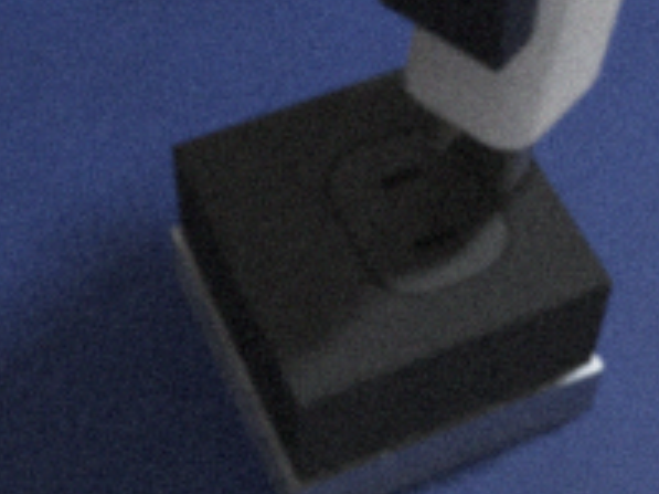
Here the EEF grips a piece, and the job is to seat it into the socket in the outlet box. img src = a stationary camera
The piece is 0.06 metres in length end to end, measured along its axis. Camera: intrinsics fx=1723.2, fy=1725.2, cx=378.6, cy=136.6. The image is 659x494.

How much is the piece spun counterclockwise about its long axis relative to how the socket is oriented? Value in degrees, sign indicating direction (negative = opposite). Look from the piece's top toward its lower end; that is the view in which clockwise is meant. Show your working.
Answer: Across its lower end, its midline runs from (443, 138) to (516, 184)
Matched to the socket, that would run from (459, 130) to (500, 193)
So it's rolled about 28° counterclockwise
Answer: 28
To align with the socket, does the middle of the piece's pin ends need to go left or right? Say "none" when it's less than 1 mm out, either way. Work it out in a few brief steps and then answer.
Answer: Lower end at (479, 161), socket at (417, 208)
Gap along the axis ≈ 0.6 mm
Pushed straight in, it lands at (479, 163)
Its miss has a component of 56.7 px right
Scale that way ≈ 6.35 px/mm
Offset = 56.7 / 6.35 = 8.9 mm
Answer: Left
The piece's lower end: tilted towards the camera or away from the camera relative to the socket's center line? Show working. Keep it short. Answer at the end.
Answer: If it were straight, the piece would be seen about 36° from end-on
It's seen about 43° from end-on
Its top leans 43 - 36 = 7° away from the camera, so its lower end points towards the camera
Answer: Towards
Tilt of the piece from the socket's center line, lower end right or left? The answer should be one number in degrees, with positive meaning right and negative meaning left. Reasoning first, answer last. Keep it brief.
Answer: Lower end at (479, 161)
10 mm back along its center line: (490, 118)
If it were straight, that would be at (484, 123)
The difference has a component of 5.3 px right
At about 6.48 px/mm, that's 5.3 / 6.48 = 0.8 mm
Its top leans asin(0.8 / 10) = 5° that way, so its lower end points left
Answer: -5
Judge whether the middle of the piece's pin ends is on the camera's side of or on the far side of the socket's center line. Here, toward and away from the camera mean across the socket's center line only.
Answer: Far side
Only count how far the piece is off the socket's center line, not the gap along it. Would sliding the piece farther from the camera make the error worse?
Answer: Yes
